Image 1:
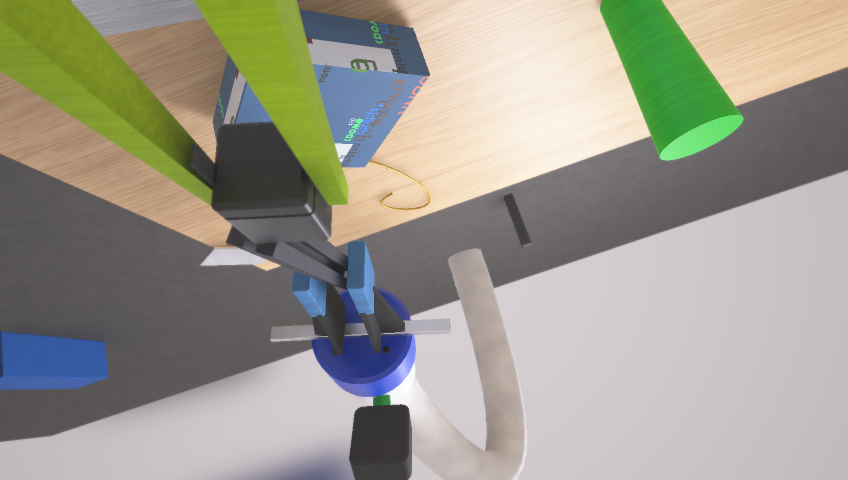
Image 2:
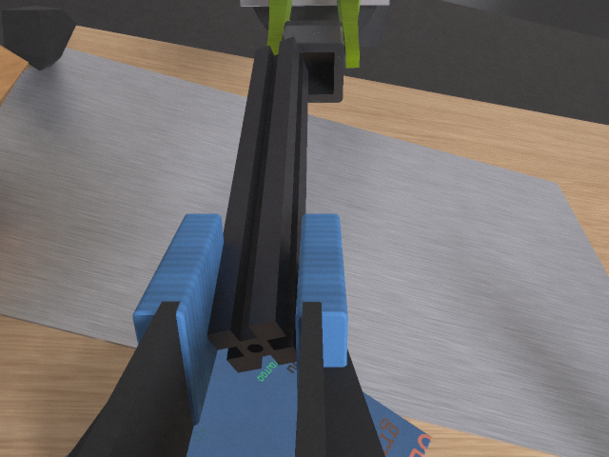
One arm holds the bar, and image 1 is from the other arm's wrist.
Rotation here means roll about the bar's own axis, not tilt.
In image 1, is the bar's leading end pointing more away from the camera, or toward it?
toward
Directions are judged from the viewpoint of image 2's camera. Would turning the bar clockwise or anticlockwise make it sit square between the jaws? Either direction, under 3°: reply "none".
clockwise
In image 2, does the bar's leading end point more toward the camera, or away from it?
away
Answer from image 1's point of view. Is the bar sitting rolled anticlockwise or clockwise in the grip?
clockwise
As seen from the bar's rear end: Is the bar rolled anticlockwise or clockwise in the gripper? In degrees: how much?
anticlockwise, 20°
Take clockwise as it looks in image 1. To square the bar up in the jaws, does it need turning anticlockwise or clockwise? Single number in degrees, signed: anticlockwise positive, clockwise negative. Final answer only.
20
